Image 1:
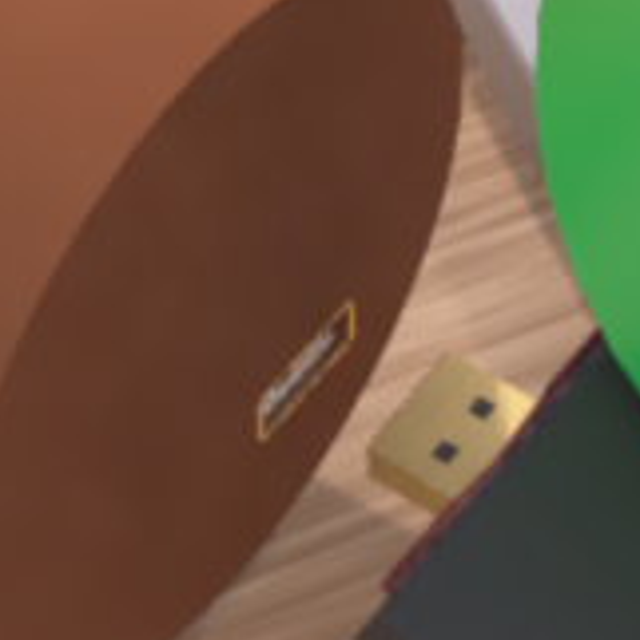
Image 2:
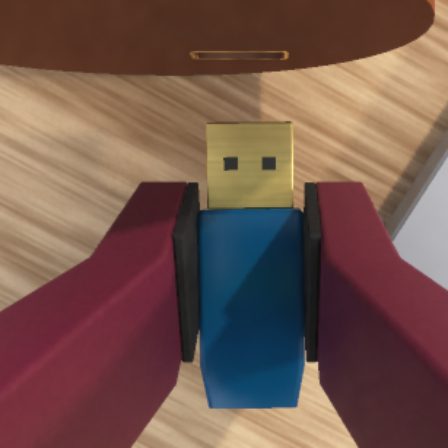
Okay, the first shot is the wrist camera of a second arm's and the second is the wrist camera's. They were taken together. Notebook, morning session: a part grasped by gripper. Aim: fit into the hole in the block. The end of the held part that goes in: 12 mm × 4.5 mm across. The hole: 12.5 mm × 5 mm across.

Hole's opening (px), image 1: [305, 370]
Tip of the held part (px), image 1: [406, 412]
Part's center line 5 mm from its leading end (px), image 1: [456, 441]
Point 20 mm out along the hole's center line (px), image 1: [503, 485]
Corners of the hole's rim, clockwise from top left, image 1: [349, 303], [349, 339], [262, 437], [260, 403]
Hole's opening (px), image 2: [239, 55]
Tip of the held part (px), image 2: [249, 122]
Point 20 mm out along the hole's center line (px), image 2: [240, 199]
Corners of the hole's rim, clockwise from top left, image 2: [192, 51], [285, 51], [284, 58], [196, 58]
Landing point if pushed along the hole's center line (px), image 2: [249, 55]
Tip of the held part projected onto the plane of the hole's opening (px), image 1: [315, 359]

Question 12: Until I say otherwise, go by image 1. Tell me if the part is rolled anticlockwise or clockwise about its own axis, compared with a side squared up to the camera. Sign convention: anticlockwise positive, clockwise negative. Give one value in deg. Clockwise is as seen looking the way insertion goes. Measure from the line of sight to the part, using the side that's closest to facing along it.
-29
